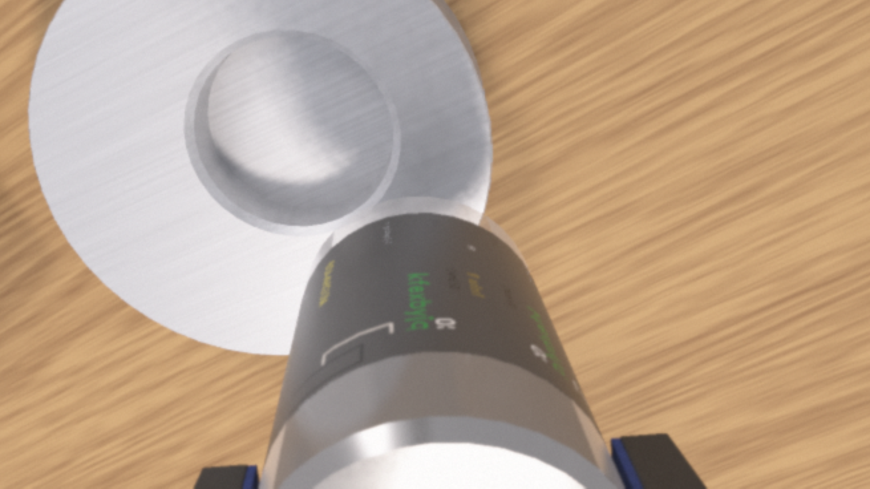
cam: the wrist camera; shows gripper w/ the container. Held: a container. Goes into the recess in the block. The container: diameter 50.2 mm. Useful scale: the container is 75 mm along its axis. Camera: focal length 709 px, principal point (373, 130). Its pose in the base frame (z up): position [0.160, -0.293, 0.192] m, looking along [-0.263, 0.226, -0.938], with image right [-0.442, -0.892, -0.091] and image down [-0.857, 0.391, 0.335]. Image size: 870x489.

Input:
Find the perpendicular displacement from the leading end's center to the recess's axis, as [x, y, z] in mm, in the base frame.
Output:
[37.6, 19.5, 0.0]
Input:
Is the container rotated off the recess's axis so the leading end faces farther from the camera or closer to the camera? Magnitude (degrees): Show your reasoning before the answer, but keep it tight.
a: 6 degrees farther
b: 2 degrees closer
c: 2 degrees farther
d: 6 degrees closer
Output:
Leading end at (417, 299)
50 mm back along its center line: (432, 458)
If it were straight, that would be at (407, 478)
The difference has a component of 24.3 px closer to the camera
At about 5.08 px/mm, that's 24.3 / 5.08 = 4.8 mm
Its rear end leans asin(4.8 / 50) = 6° that way, so its leading end points farther from the camera
So: a
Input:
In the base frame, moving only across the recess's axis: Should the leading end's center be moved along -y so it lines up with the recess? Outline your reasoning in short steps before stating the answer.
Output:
Move right ≈ -39.3 mm, along [-0.65, -0.76, 0.00]
Move farther from the camera ≈ -15.7 mm, along [-0.76, 0.65, 0.00]
y: -39.3 × -0.76 + -15.7 × 0.65 = 19.7 mm
So: no
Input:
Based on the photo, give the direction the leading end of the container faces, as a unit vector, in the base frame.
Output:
[-0.04, 0.10, -0.99]
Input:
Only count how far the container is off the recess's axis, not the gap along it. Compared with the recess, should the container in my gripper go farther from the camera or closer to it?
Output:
It should go closer to the camera.
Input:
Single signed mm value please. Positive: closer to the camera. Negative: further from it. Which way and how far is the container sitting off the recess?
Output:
-15.7
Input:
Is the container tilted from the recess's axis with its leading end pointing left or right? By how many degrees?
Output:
3 degrees left
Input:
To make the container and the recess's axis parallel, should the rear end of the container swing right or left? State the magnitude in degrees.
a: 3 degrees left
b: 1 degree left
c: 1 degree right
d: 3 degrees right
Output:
a
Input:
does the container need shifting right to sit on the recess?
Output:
no
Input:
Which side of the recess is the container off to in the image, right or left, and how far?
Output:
Right, 39.3 mm
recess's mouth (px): (291, 138)
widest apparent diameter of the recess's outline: 205 px
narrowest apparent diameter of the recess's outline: 187 px
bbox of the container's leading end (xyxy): [314, 202, 521, 389]
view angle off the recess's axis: 23 degrees
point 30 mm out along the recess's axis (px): (263, 186)
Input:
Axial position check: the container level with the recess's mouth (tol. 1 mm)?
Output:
no
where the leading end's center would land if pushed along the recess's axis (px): (421, 231)
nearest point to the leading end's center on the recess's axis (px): (260, 190)
